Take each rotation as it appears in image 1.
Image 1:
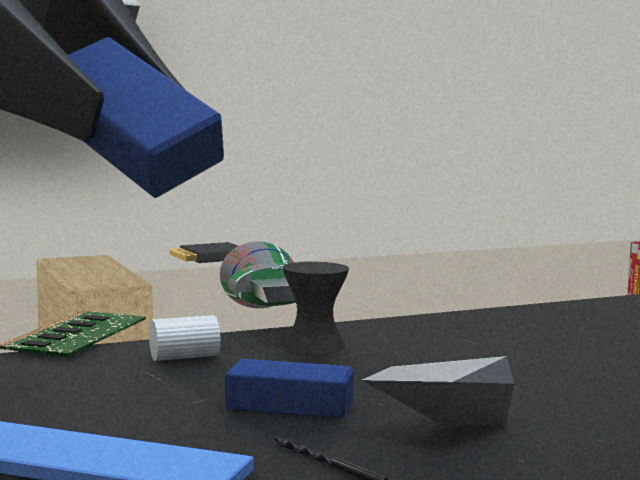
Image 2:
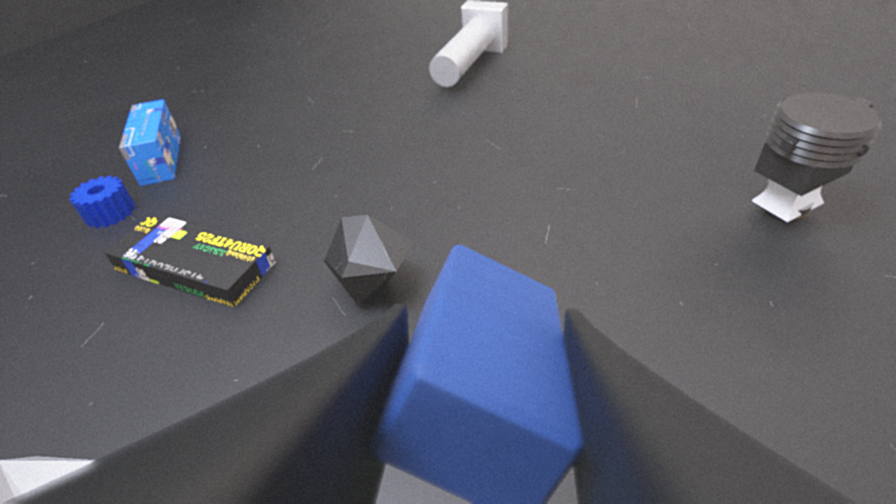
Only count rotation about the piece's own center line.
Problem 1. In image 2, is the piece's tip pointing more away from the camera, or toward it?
away
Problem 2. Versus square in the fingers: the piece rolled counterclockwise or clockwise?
counterclockwise
